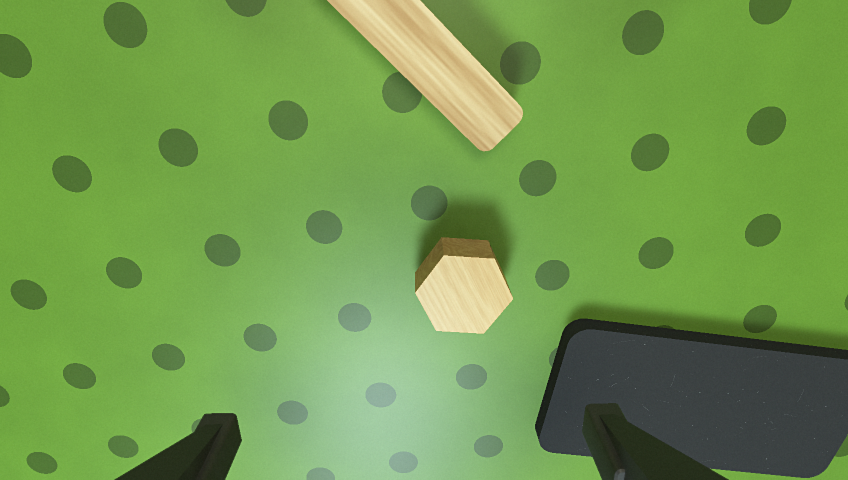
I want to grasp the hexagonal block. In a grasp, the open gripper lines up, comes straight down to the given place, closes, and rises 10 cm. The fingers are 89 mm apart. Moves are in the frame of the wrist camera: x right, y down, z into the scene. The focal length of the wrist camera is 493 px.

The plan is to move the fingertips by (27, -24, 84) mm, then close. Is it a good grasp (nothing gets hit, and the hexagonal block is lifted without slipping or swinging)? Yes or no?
Yes

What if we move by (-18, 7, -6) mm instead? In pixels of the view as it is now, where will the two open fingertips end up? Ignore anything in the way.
(159, 462) and (518, 452)

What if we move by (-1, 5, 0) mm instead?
(237, 444) and (580, 436)

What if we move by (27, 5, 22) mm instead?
(356, 416) and (649, 408)

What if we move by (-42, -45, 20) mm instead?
(126, 252) and (423, 245)

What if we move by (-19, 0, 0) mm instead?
(167, 427) and (510, 418)

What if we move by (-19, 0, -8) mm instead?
(147, 439) and (513, 430)

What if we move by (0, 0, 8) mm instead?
(250, 416) and (573, 407)
